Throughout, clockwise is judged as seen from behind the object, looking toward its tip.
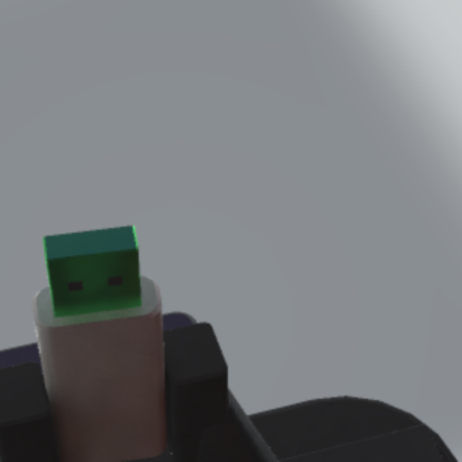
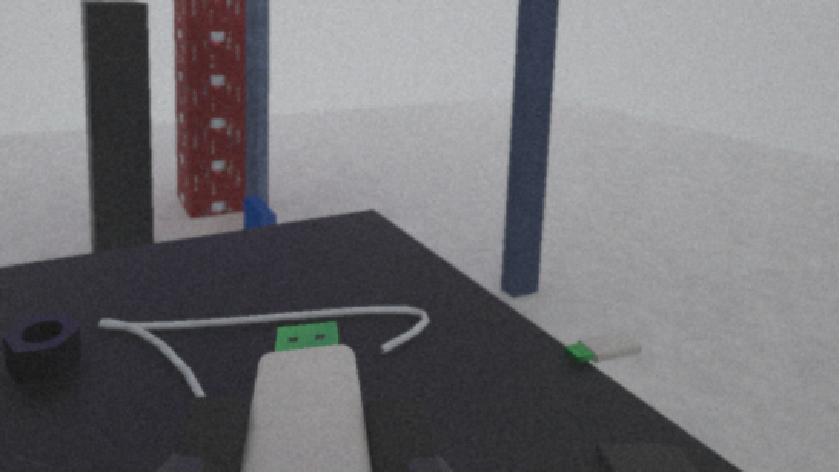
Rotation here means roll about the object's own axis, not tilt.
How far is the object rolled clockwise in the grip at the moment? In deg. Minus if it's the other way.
-7

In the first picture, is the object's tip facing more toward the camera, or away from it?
toward
